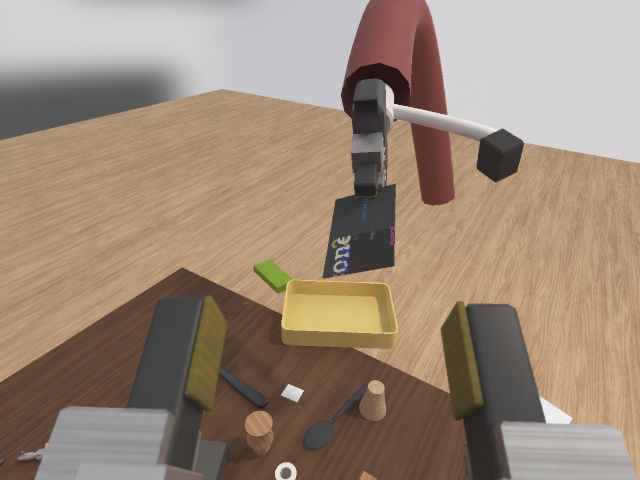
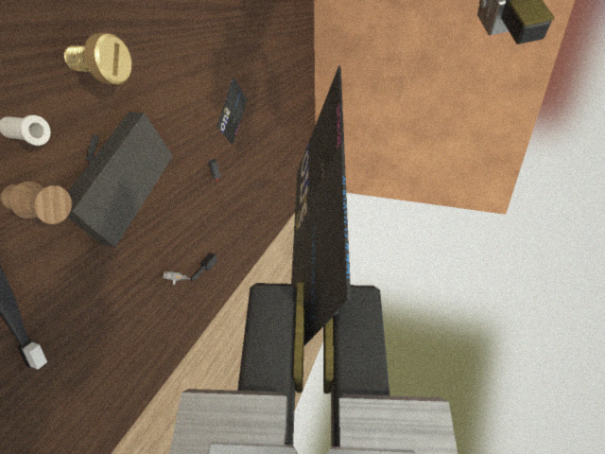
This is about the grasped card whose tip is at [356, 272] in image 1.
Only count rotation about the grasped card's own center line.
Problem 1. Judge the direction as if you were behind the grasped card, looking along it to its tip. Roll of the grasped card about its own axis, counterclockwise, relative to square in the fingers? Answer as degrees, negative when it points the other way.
-17

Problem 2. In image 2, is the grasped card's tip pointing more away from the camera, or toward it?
away

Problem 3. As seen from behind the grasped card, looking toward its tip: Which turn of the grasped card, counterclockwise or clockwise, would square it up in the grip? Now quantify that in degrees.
counterclockwise, 17°

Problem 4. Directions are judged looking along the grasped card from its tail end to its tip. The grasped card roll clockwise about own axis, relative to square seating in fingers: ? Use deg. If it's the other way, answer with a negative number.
17

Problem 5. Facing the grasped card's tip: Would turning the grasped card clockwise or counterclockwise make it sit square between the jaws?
clockwise
